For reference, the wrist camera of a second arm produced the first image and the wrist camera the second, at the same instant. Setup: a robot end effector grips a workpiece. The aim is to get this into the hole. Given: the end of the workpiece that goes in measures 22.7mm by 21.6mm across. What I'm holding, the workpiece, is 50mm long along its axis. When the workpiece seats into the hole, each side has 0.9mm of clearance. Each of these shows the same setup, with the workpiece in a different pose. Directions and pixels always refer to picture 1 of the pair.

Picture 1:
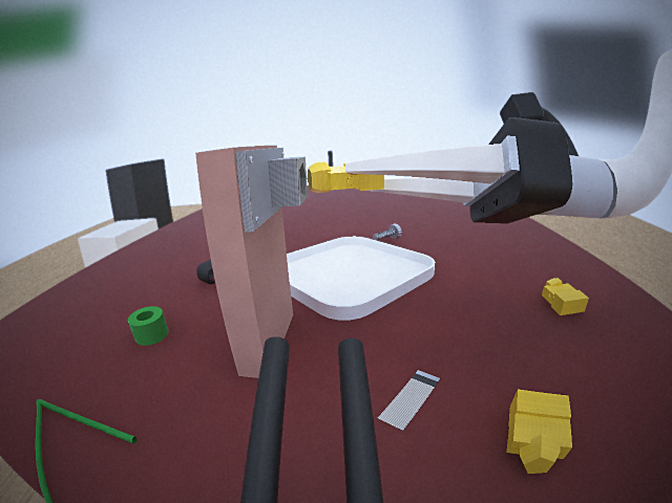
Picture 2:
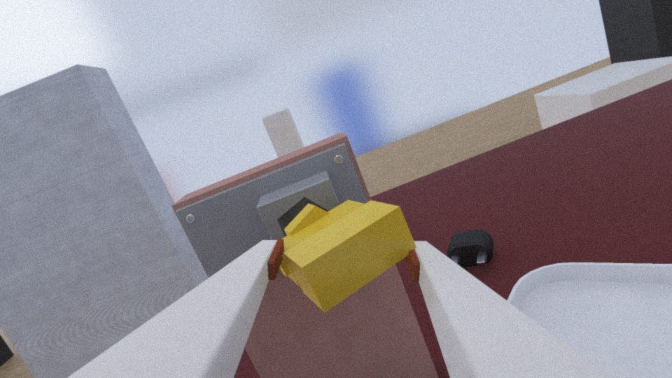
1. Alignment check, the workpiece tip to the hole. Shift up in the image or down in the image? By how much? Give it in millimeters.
0 mm

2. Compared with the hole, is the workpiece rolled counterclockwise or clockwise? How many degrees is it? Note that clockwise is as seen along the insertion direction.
Counterclockwise, 3°

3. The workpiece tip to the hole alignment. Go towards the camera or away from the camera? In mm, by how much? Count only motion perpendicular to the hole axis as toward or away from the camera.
0 mm
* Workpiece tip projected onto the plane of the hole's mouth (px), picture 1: x=303, y=179
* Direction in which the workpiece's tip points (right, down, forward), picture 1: [-0.97, 0.13, -0.22]
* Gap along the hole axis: 5 mm

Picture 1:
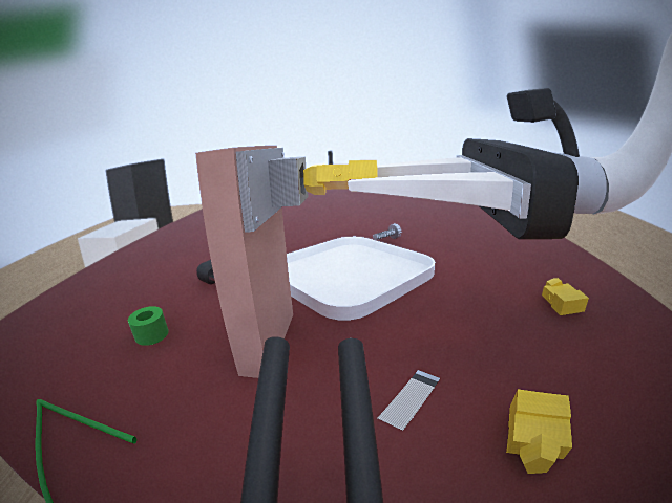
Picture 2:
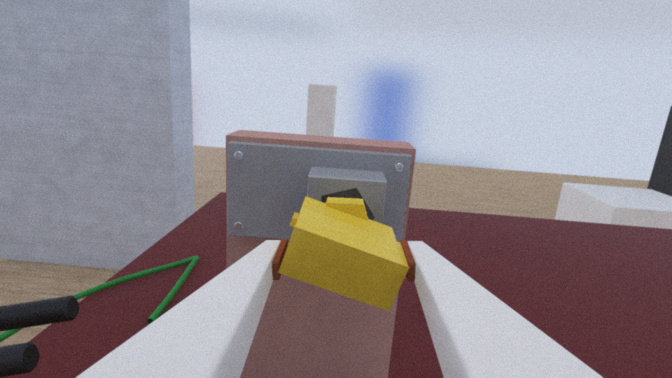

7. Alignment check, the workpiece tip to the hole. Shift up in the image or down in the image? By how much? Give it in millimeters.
0 mm

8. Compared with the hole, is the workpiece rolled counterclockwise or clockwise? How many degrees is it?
Clockwise, 16°

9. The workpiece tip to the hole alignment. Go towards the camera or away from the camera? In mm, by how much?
0 mm
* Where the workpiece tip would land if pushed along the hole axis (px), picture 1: x=302, y=179
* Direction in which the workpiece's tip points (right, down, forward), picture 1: [-0.99, 0.02, 0.12]
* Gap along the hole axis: 2 mm

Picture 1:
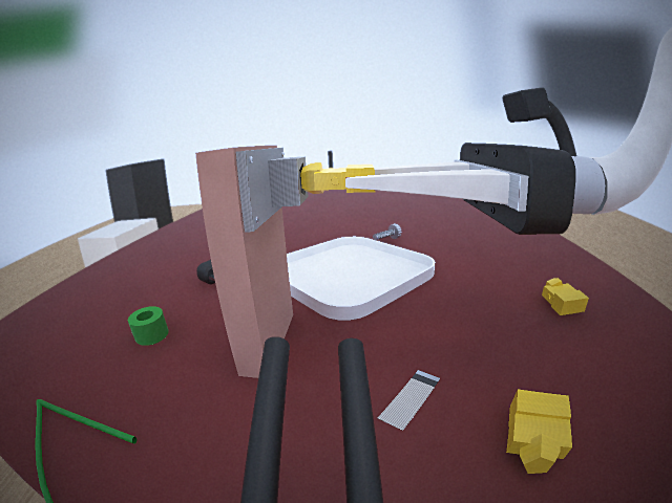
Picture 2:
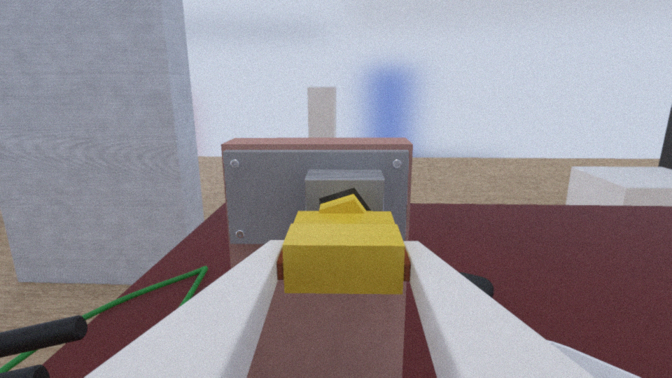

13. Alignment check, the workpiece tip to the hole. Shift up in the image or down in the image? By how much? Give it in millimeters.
0 mm

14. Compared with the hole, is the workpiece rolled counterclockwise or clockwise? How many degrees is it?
0°

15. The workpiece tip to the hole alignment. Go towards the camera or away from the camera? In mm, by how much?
0 mm
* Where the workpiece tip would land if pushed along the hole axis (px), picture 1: x=303, y=179
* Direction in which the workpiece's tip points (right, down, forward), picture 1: [-0.99, 0.02, 0.13]
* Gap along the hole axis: 0 mm

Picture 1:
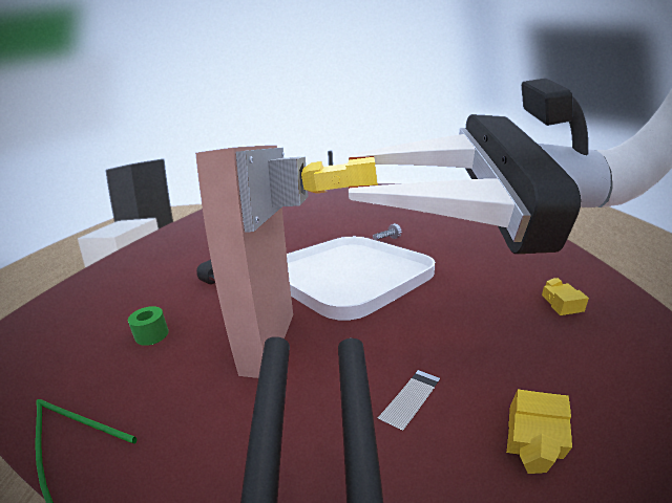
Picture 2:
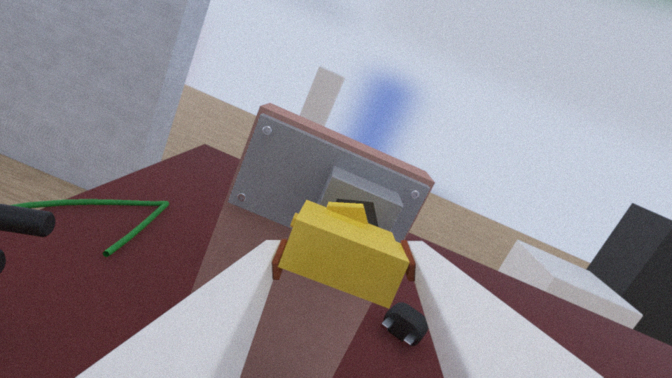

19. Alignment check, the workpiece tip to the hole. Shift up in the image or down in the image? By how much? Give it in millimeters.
Up, 1 mm

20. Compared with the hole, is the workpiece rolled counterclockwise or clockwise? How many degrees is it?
Counterclockwise, 3°

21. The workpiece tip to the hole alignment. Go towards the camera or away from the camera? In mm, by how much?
Away, 4 mm
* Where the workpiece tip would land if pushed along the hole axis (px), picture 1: x=302, y=180
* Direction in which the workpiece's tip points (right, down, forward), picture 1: [-0.98, 0.10, 0.19]
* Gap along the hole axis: 2 mm

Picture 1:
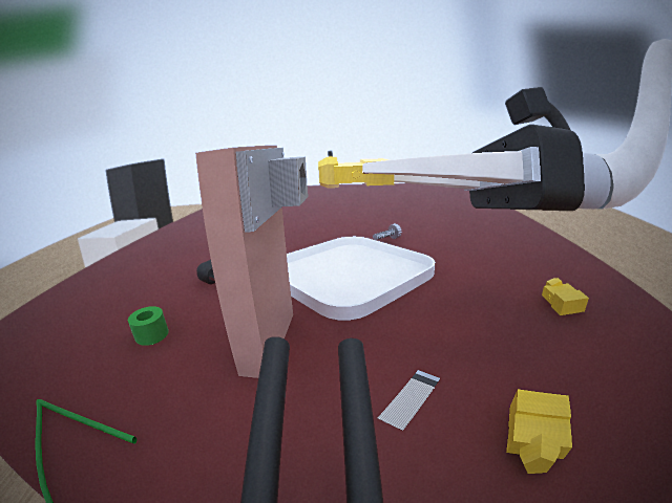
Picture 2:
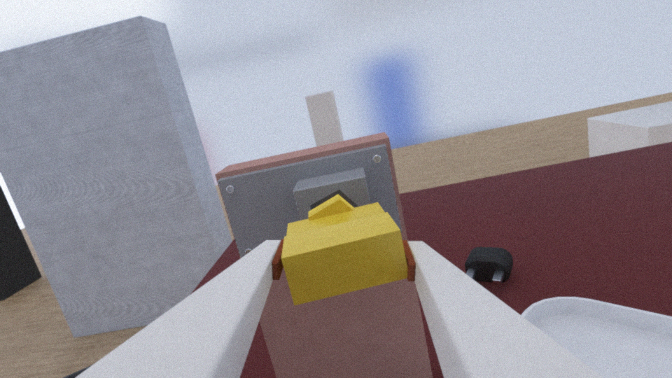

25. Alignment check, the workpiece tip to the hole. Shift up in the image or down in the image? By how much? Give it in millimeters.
Down, 4 mm

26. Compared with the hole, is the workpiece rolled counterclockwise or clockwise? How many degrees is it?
0°

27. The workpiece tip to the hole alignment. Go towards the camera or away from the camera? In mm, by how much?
0 mm
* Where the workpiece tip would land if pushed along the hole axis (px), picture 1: x=302, y=174
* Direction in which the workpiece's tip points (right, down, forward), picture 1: [-1.00, 0.06, 0.02]
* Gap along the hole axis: 12 mm

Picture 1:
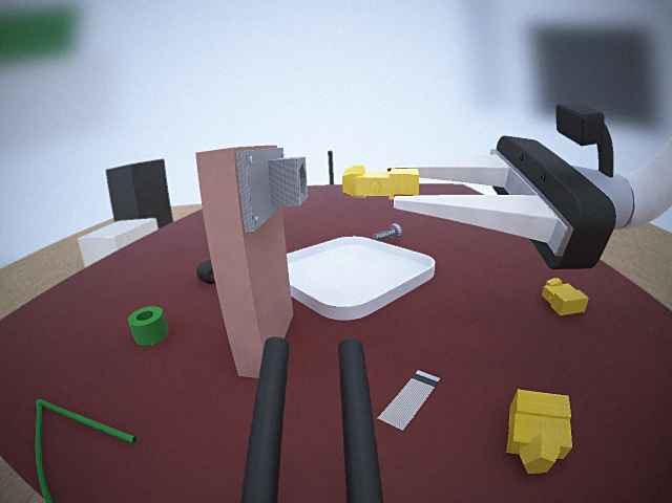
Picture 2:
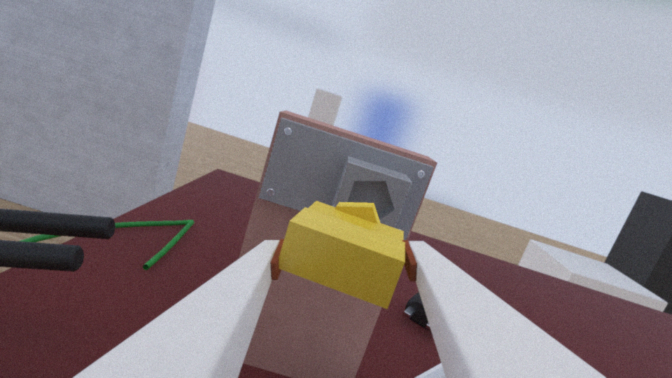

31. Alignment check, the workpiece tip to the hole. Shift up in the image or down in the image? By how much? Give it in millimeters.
Up, 3 mm

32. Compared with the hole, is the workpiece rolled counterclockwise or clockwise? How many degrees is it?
Counterclockwise, 1°

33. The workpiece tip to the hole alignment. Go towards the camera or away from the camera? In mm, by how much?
Away, 6 mm
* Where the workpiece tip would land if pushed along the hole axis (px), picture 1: x=301, y=184
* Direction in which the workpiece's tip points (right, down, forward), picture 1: [-0.96, -0.04, 0.27]
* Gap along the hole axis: 30 mm
